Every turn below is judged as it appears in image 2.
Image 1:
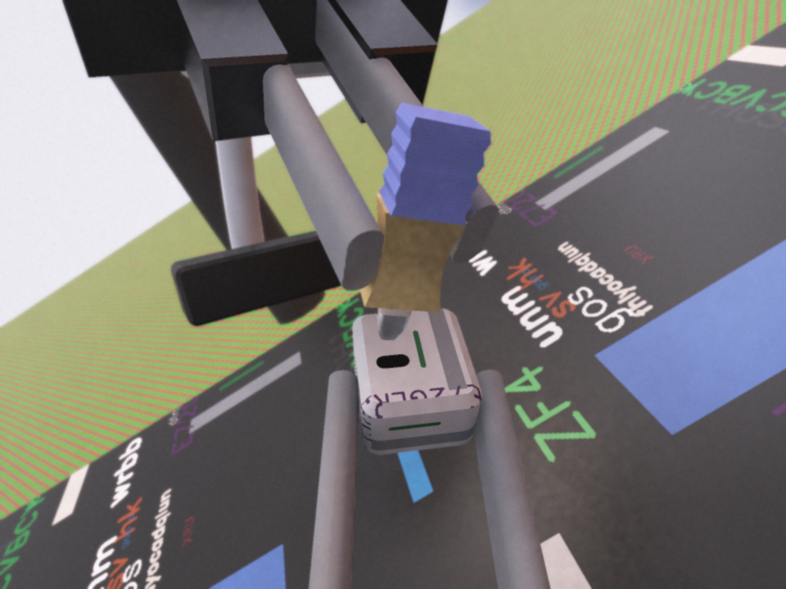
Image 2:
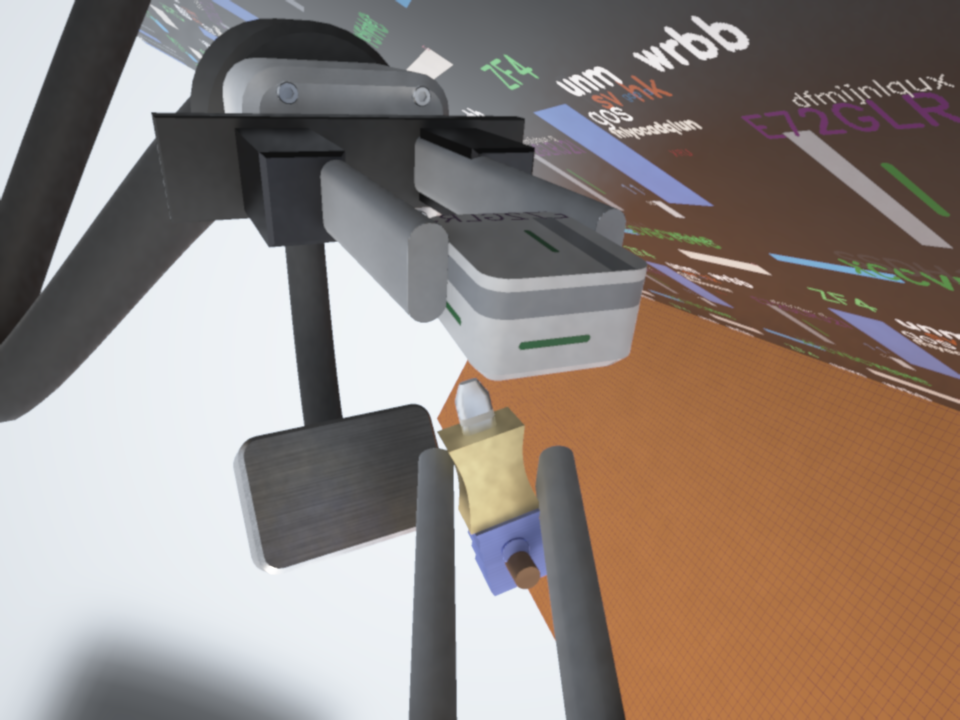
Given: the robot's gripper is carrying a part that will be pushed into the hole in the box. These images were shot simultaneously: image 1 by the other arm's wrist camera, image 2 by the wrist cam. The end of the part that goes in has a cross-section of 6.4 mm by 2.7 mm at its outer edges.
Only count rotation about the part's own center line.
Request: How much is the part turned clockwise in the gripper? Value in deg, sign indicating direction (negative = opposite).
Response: -15
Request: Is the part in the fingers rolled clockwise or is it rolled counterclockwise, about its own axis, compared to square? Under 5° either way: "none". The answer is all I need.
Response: Counterclockwise
